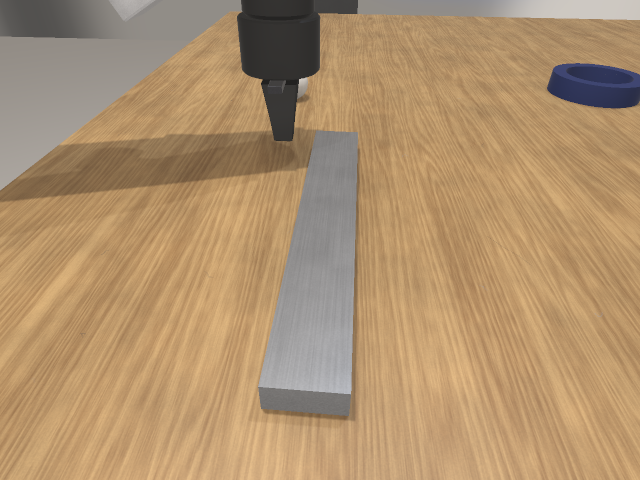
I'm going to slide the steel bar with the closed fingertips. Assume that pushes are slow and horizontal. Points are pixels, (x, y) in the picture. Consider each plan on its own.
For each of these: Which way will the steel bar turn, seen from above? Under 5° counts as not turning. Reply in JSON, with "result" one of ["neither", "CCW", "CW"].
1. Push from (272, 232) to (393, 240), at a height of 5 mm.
{"result": "CCW"}
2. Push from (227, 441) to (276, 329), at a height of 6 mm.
{"result": "neither"}
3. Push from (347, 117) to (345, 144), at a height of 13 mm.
{"result": "neither"}
